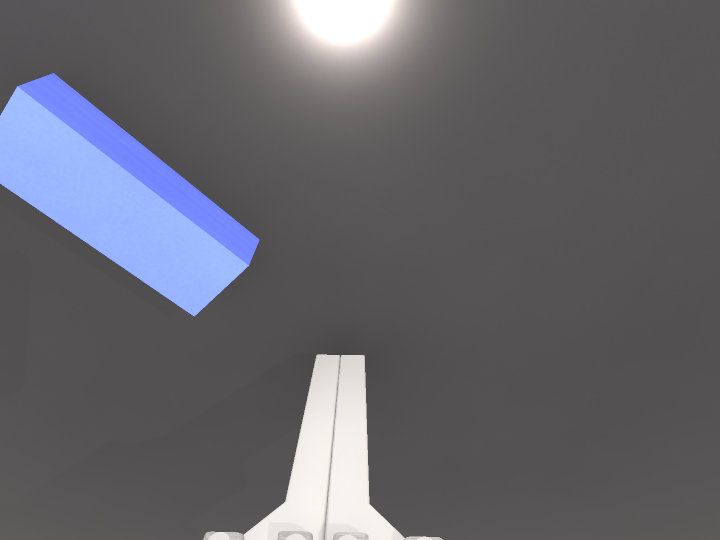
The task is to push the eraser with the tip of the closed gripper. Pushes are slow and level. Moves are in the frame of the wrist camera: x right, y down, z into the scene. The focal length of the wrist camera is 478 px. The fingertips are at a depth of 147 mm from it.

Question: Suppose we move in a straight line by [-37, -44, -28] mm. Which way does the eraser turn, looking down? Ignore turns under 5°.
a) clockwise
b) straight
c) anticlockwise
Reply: c
